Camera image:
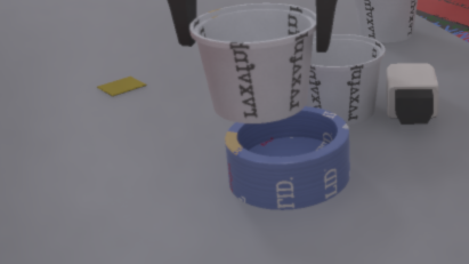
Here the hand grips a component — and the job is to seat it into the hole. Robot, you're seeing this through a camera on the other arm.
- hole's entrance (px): [287, 131]
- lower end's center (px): [261, 102]
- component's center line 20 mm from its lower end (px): [257, 51]
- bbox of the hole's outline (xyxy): [237, 110, 337, 156]
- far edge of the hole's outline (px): [285, 110]
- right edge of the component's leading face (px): [307, 98]
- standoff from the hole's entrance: 17 mm
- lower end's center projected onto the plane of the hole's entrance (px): [264, 144]
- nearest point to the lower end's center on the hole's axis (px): [285, 90]
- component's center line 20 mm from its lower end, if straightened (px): [257, 50]

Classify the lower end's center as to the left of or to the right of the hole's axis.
left

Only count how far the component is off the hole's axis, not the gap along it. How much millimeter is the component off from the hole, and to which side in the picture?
9 mm to the left

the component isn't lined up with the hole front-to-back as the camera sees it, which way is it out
forward, toward the camera

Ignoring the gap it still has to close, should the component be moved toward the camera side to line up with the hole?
No

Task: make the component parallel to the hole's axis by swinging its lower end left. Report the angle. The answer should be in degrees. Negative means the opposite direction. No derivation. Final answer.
0
